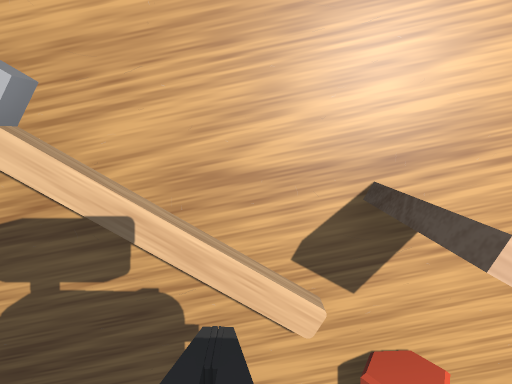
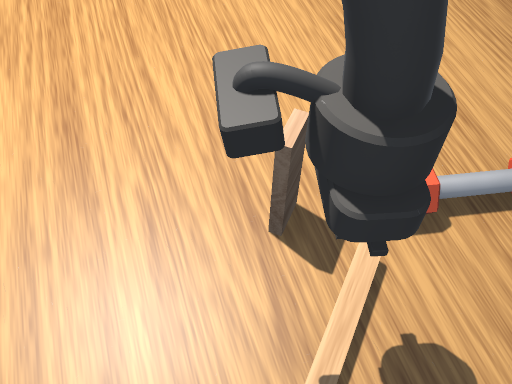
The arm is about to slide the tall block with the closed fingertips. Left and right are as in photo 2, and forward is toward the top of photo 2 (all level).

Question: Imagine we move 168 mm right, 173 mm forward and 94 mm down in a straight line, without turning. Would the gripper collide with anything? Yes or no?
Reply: No
